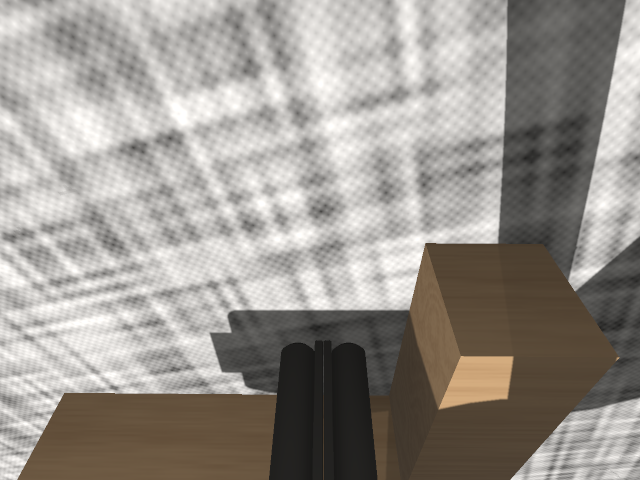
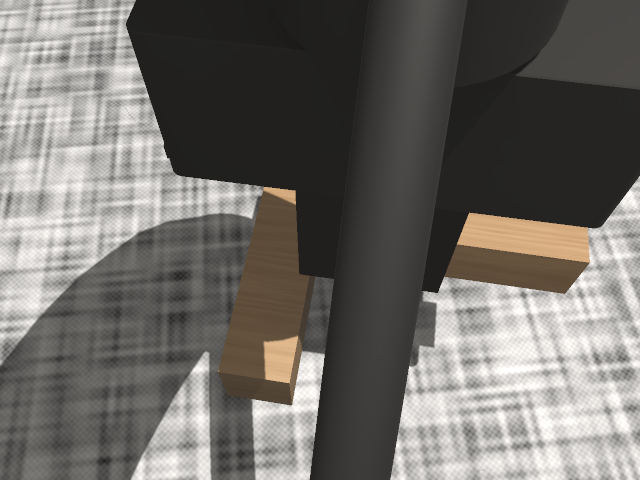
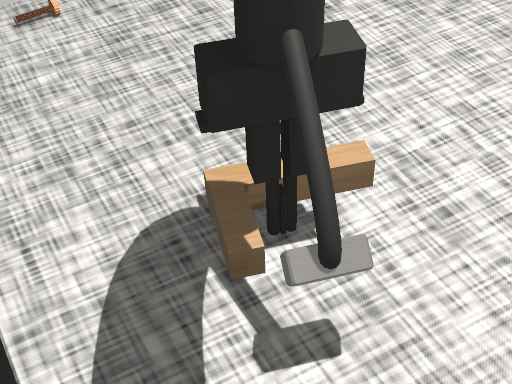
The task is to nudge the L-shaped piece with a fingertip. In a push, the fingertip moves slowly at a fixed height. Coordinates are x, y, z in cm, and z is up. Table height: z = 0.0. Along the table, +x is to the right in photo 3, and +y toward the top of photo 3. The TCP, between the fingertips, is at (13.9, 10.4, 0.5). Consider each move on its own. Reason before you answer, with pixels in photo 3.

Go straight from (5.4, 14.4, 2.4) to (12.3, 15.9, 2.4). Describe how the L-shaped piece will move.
Center of mass: (272, 195)
Path: (172, 177) to (260, 163)
Looking along the push, its line passes 2.8 cm left of the center of mass.
Pushing on the left turns it clockwise.
Answer: It slides, and turns clockwise by about 30° (seen from above).

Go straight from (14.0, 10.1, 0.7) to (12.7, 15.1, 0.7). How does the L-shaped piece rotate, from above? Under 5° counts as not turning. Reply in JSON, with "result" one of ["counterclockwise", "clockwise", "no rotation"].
Center of mass: (272, 195)
Path: (283, 229) to (266, 185)
Looking along the push, its line passes 0.1 cm left of the center of mass.
That leaves almost no lever to turn it.
Answer: {"result": "no rotation"}

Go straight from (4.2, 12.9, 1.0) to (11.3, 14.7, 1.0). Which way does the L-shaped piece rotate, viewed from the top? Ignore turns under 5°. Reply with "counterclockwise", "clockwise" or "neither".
Center of mass: (272, 195)
Path: (159, 204) to (248, 186)
Looking along the push, its line passes 1.9 cm left of the center of mass.
Pushing on the left turns it clockwise.
Answer: clockwise

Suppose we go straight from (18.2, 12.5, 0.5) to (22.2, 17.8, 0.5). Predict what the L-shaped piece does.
Center of mass: (272, 195)
Path: (336, 208) to (378, 163)
Looking along the push, its line passes 4.4 cm right of the center of mass.
Pushing on the right turns it counterclockwise.
Answer: It slides, and turns counterclockwise by about 10° (seen from above).

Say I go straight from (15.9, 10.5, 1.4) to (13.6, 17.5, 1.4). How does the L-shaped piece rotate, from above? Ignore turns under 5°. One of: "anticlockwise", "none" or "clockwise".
Center of mass: (272, 195)
Path: (307, 218) to (276, 159)
Looking along the push, its line passes 1.7 cm right of the center of mass.
Pushing on the right turns it counterclockwise.
Answer: anticlockwise
